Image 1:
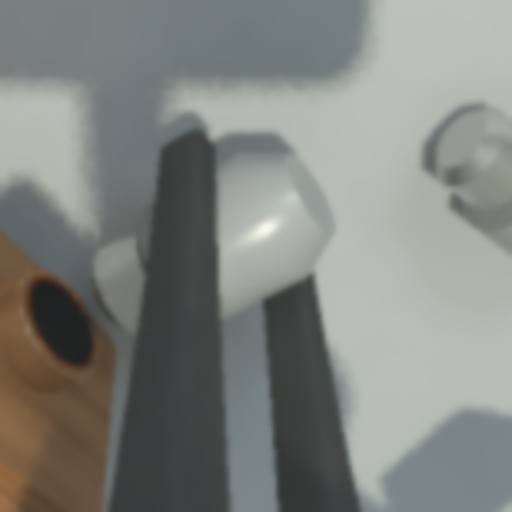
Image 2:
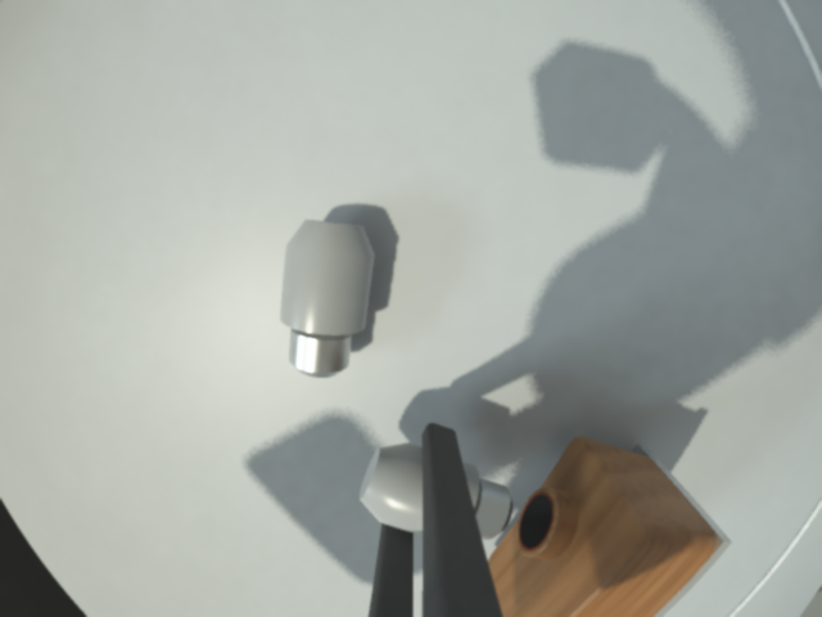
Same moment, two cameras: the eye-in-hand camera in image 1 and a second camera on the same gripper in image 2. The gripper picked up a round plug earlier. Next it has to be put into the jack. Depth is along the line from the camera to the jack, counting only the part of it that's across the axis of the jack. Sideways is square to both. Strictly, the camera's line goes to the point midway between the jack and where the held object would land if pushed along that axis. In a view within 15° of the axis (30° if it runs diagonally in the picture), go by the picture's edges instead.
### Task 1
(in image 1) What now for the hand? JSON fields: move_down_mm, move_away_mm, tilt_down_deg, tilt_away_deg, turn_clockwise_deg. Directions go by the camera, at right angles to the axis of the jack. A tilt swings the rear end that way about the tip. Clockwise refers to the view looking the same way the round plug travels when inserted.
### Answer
{"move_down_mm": -0.1, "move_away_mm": 0.1, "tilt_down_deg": 0, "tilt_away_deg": 0, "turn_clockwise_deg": 0}
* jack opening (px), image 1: [61, 322]
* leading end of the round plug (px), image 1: [113, 297]
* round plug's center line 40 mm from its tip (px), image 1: [308, 195]
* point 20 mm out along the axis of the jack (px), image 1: [150, 278]
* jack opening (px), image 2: [535, 521]
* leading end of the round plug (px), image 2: [502, 514]
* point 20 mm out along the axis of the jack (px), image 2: [477, 507]
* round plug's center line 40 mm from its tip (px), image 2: [371, 474]
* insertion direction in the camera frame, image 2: [0.92, 0.38, 0.07]
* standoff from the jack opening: 12 mm
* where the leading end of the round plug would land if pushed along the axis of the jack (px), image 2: [535, 521]
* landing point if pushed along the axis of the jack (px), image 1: [61, 323]
